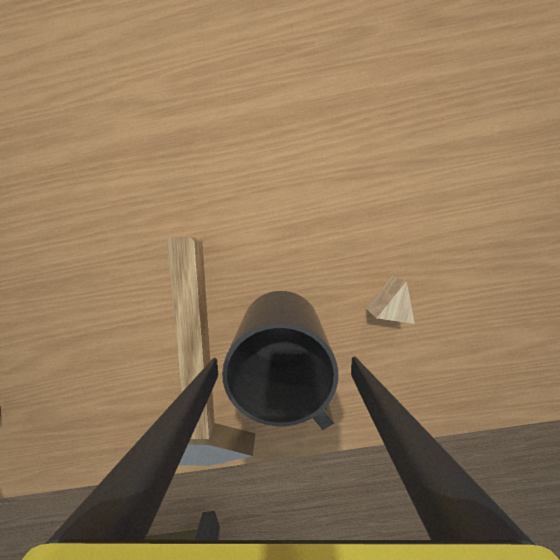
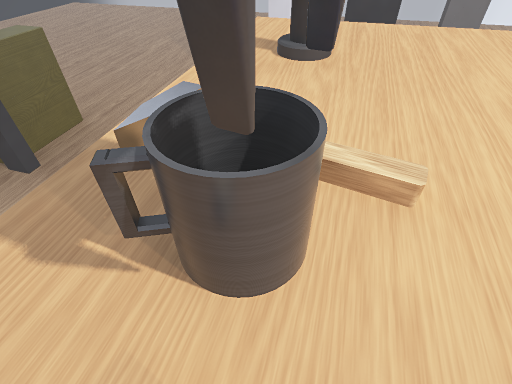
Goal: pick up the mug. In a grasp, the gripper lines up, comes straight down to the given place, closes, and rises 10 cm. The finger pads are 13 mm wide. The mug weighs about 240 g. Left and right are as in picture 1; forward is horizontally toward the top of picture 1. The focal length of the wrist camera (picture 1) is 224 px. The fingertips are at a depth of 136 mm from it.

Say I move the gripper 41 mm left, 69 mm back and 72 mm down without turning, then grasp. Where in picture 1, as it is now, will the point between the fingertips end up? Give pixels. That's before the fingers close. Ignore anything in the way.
(242, 385)

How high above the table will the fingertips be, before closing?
41 mm

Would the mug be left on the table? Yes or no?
Yes
